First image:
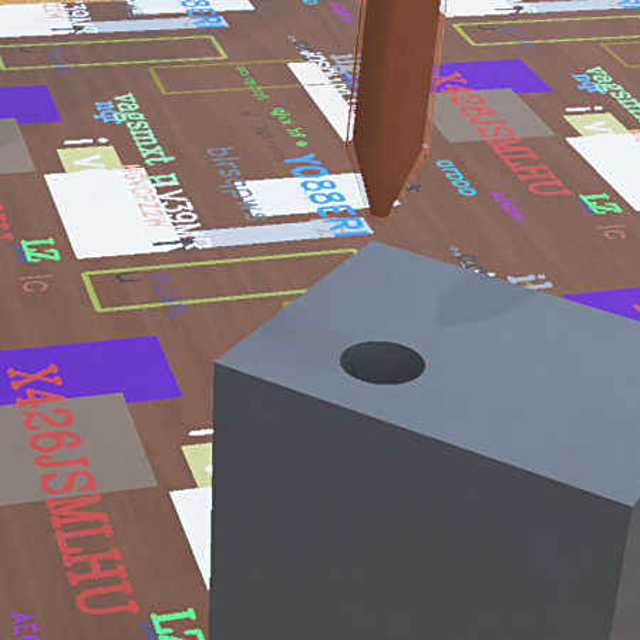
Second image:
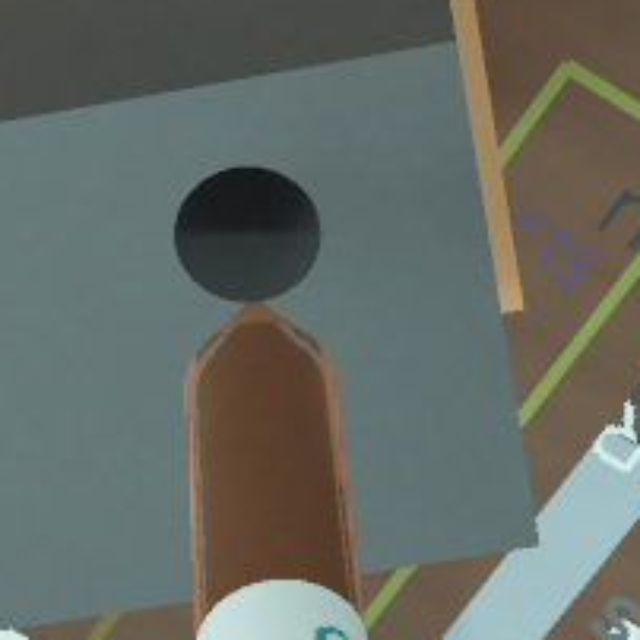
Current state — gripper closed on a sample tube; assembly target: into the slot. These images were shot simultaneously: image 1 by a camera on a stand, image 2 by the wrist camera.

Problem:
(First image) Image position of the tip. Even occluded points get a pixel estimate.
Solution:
(378, 220)
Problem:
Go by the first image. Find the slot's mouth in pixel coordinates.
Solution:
(382, 362)
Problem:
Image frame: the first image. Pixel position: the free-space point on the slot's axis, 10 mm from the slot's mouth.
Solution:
(387, 297)
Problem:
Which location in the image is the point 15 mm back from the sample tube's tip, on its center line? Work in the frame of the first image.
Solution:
(391, 106)
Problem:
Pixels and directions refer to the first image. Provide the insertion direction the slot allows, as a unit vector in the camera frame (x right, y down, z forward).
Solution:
[-0.07, 0.84, 0.54]
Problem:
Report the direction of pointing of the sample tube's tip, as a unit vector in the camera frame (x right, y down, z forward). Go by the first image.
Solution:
[-0.11, 0.90, 0.43]
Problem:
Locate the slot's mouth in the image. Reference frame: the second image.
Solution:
(247, 235)
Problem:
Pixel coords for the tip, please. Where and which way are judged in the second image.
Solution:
(254, 317)
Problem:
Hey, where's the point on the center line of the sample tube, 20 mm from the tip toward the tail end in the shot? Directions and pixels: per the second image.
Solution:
(266, 467)
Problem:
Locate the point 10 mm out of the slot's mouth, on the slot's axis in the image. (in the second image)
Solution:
(246, 284)
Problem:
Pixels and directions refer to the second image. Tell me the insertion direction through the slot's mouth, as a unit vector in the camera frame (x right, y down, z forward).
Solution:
[0.05, -0.43, 0.90]
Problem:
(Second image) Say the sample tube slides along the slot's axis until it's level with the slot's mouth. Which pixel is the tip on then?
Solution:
(255, 206)
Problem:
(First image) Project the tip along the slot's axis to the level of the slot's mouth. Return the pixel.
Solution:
(367, 367)
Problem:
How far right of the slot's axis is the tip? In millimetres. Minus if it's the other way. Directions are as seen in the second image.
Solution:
0.6
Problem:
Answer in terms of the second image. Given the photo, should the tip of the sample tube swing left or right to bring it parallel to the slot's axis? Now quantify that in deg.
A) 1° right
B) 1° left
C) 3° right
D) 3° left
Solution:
C
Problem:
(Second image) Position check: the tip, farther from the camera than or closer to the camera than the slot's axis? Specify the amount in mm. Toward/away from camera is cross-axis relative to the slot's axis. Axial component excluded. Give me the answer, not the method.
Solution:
2.5 mm closer
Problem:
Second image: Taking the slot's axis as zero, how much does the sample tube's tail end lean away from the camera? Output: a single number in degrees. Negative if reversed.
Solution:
7
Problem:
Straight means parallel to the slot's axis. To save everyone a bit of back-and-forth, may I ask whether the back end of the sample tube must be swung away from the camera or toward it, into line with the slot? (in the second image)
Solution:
Toward
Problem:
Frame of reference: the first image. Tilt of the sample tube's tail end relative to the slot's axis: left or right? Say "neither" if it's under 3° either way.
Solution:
neither
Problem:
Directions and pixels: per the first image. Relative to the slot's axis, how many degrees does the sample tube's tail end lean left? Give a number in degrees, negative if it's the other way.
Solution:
-2
